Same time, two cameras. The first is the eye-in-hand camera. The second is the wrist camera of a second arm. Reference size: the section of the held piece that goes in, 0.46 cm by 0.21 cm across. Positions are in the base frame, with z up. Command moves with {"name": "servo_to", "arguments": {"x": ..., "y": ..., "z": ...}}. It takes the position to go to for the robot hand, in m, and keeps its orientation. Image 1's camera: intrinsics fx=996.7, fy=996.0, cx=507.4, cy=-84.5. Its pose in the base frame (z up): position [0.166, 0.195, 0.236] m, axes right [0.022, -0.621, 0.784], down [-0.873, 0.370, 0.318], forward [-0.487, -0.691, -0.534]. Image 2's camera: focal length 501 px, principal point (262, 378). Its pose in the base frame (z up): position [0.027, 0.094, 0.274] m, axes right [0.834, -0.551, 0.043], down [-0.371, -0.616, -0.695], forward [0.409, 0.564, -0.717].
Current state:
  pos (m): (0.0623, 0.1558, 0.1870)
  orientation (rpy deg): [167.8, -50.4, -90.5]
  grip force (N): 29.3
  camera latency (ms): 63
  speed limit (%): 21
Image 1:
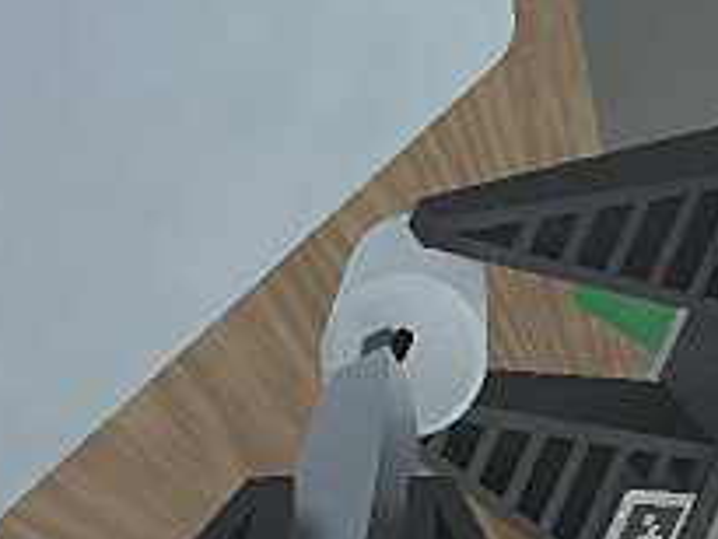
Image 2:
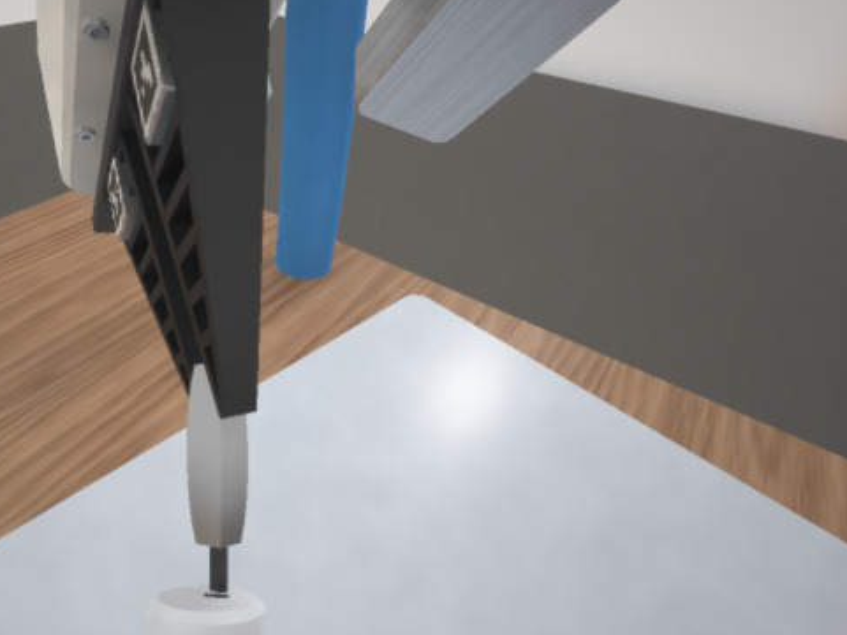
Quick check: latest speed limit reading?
21%
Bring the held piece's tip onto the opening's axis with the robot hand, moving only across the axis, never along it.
{"name": "servo_to", "arguments": {"x": 0.0611, "y": 0.1545, "z": 0.1896}}
